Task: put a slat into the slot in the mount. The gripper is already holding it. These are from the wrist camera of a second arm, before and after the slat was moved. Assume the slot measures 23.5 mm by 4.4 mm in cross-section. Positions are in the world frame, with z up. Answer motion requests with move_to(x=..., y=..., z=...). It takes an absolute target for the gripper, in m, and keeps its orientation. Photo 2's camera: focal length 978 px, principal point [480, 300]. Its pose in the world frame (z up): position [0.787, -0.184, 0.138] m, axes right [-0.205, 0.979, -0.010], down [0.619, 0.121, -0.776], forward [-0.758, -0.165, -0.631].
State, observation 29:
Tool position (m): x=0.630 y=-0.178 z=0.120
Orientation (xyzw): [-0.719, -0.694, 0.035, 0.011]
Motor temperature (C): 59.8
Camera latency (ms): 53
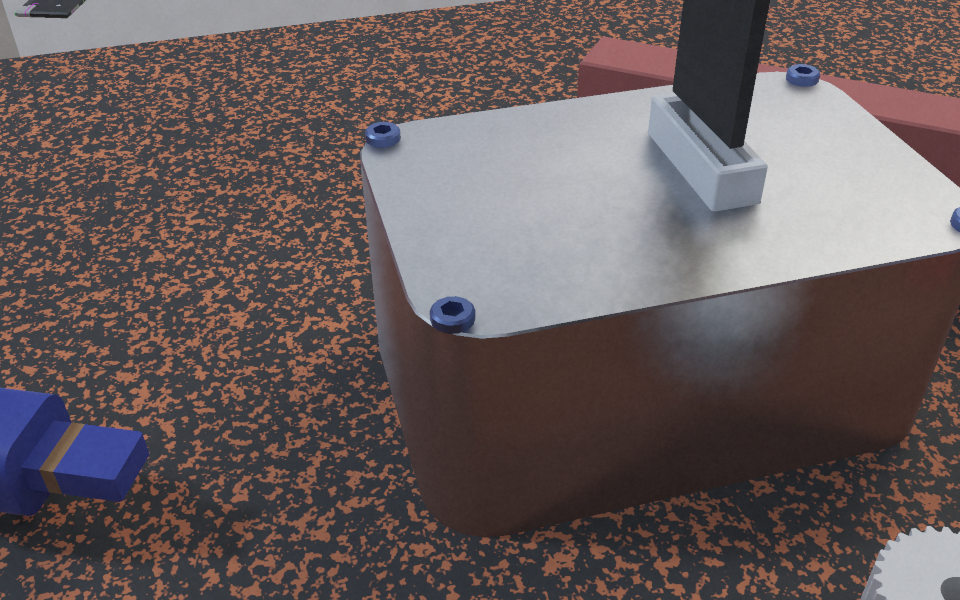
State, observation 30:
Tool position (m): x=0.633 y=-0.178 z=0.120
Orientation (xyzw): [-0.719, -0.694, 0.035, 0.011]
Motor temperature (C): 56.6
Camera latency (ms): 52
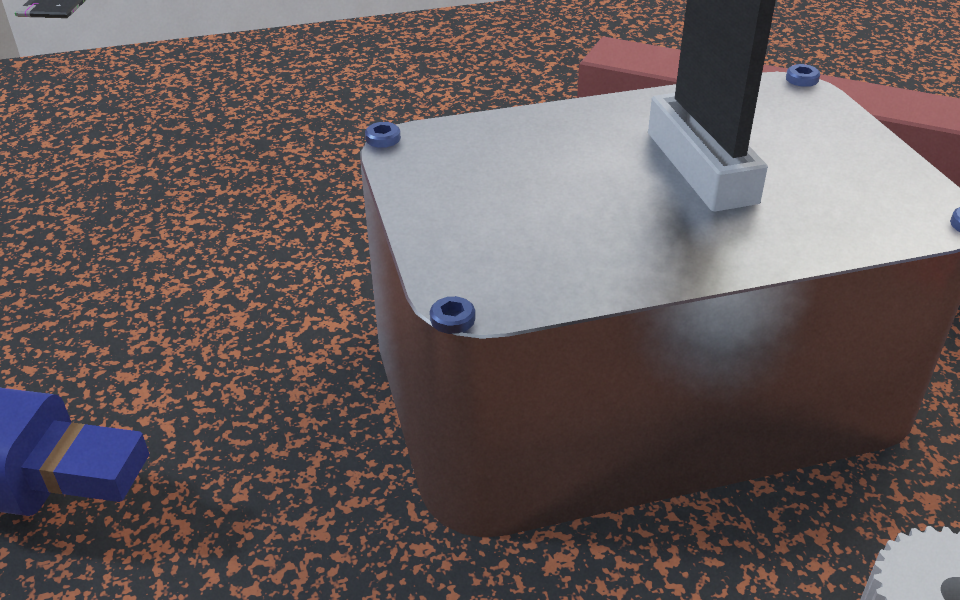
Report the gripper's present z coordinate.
0.120

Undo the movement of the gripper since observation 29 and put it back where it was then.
move_to(x=0.630, y=-0.178, z=0.120)
